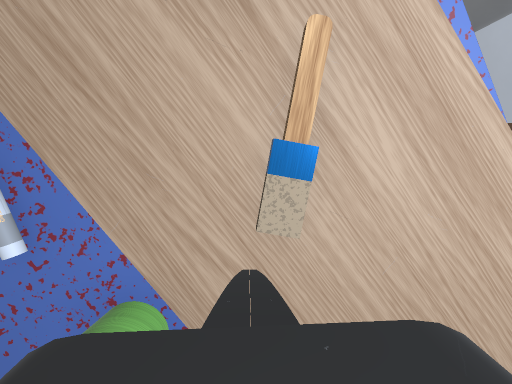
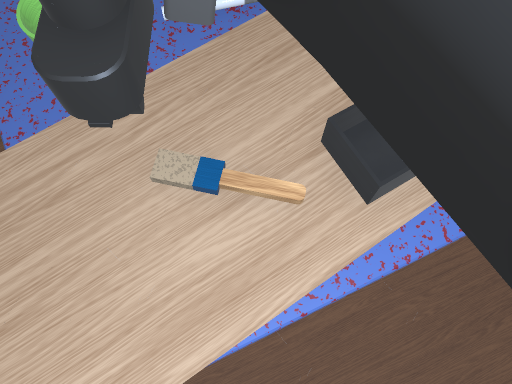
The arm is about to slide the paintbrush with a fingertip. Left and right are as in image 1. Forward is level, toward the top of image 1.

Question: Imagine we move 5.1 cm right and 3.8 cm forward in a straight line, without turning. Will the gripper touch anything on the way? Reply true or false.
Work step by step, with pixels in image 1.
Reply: Path of the gripper's tip: (249, 279) to (344, 210)
Height above the table: 7.4 cm to 7.4 cm
Nothing is in the way.
Answer: false
